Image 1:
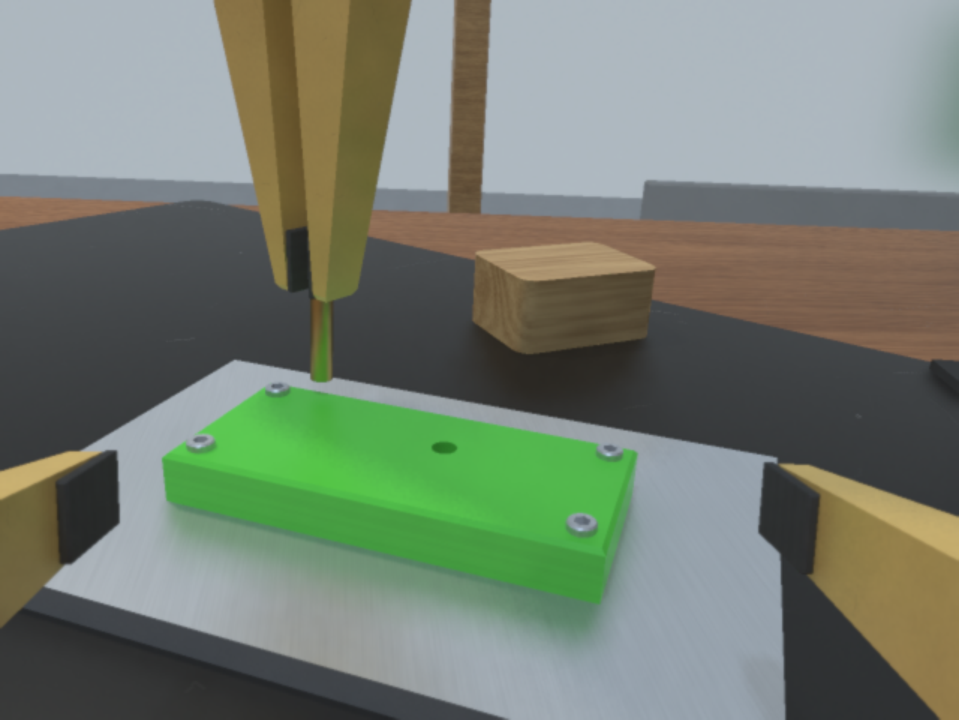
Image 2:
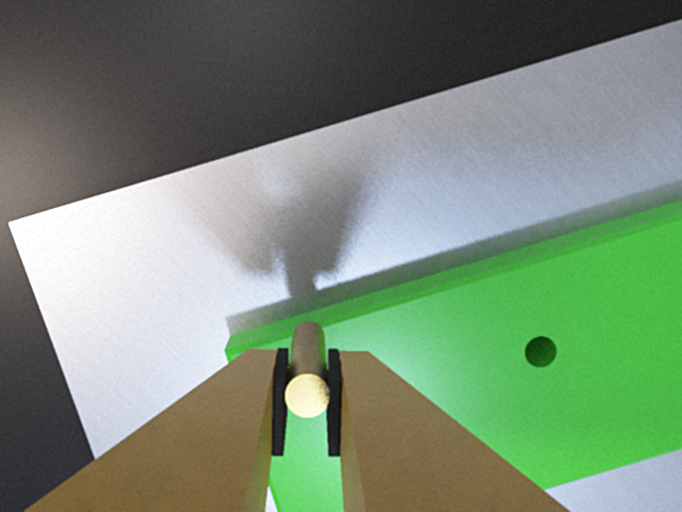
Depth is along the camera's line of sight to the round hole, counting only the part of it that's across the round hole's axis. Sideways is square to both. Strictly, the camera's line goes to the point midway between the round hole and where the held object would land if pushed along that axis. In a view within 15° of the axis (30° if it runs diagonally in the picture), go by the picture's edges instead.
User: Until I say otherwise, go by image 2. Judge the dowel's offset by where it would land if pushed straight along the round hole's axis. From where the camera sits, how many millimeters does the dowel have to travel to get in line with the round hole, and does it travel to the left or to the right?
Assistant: 32.8 mm, to the right

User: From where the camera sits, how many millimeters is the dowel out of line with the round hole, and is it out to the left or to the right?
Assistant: 32.8 mm, to the left

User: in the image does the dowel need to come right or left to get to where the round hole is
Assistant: right

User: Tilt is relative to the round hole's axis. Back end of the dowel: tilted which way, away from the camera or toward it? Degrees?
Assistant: Toward the camera, 1.8°

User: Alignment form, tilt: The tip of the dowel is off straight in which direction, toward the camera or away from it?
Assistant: The tip is off straight by 1.8° away from the camera.

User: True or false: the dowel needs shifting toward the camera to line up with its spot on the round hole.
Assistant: False

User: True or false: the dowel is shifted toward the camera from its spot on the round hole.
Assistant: True

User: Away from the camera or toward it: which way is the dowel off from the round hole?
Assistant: toward
